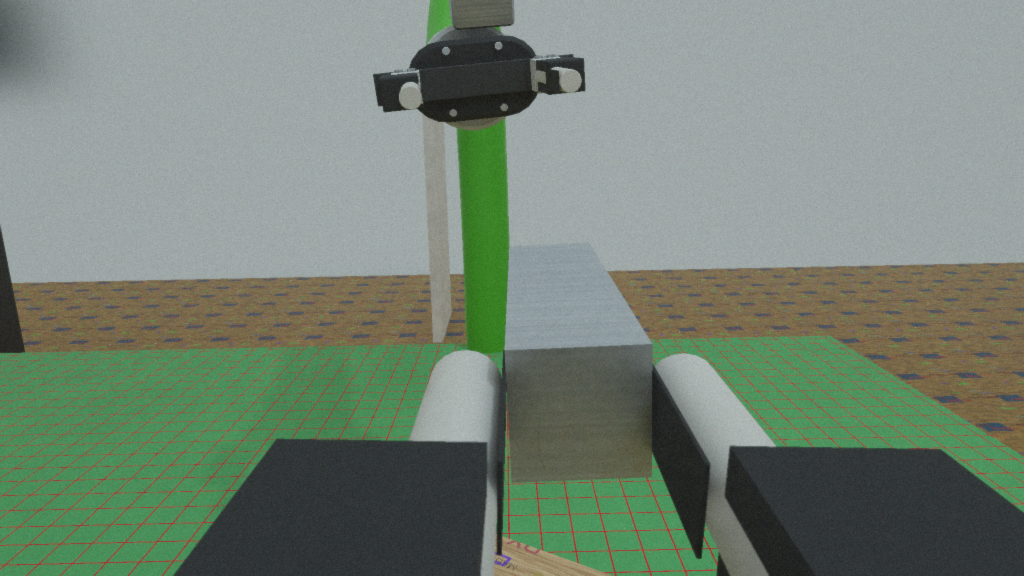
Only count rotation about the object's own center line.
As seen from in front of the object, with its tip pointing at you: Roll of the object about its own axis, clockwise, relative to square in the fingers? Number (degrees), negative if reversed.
4
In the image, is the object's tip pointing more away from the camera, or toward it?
away
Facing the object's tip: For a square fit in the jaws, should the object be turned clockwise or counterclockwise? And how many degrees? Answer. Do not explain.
counterclockwise, 4°
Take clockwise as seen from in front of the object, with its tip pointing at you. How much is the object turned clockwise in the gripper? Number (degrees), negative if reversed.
4
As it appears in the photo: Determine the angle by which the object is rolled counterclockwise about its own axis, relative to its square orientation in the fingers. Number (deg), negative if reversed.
4
